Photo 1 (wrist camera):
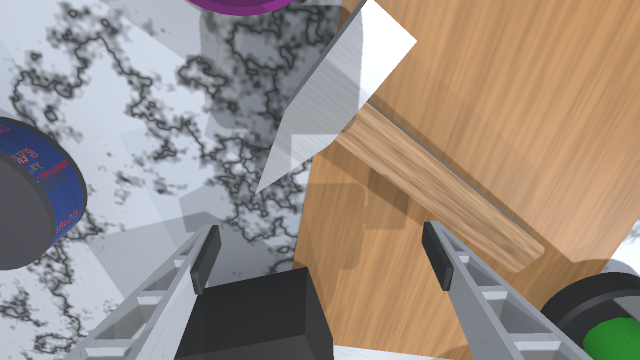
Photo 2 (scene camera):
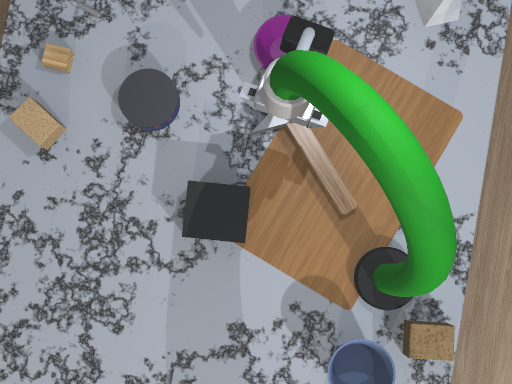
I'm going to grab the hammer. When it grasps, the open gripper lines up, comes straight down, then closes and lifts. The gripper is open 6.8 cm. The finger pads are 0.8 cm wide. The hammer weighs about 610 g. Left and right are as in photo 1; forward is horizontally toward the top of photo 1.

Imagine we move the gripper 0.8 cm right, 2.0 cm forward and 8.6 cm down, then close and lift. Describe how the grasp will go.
It's held firmly, and lifts cleanly.
